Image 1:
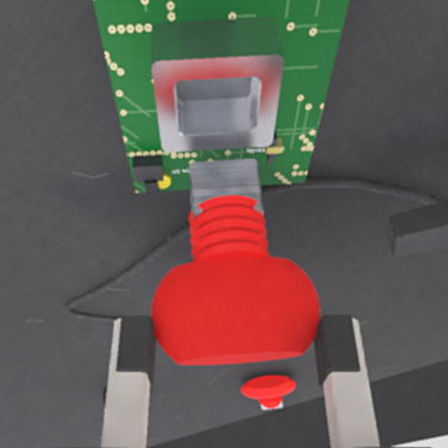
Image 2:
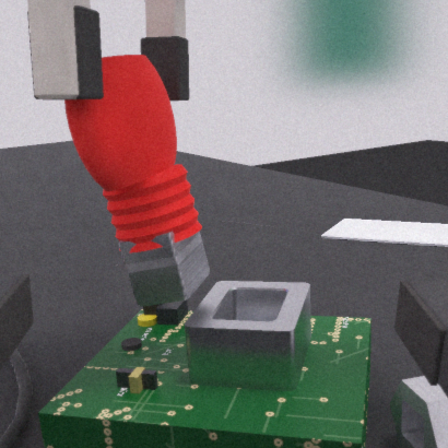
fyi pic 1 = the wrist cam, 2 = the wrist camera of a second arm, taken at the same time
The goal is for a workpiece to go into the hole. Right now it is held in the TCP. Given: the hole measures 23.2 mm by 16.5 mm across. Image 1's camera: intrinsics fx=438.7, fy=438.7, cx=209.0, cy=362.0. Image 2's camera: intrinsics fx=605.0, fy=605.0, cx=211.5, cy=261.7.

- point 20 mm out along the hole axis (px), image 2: (247, 231)
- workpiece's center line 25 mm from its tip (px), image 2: (151, 202)
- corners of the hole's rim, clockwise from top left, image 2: (231, 287), (288, 289), (273, 321), (210, 318)
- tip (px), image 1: (222, 174)
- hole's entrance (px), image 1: (217, 108)
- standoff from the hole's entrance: 3.9 mm
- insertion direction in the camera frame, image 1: [-0.07, -0.92, 0.39]
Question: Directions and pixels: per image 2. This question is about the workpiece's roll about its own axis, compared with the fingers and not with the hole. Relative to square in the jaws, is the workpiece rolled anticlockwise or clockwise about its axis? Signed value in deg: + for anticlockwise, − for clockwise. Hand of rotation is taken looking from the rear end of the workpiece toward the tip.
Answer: -1
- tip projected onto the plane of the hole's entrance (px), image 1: (221, 166)
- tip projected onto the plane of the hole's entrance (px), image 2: (177, 302)
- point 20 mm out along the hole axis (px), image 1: (222, 159)
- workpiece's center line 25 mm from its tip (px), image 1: (229, 244)
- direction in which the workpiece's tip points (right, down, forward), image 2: [0.25, 0.93, 0.26]
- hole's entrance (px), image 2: (251, 303)
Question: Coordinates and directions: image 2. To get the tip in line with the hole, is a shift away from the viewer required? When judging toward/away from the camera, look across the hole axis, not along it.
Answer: no
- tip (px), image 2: (175, 289)
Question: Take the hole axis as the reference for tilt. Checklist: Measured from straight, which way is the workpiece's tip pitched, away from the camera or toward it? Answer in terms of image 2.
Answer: The tip is pitched 2° toward the camera.
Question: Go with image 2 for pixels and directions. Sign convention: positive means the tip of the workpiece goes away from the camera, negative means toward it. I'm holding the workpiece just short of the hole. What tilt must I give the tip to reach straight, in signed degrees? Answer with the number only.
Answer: 2
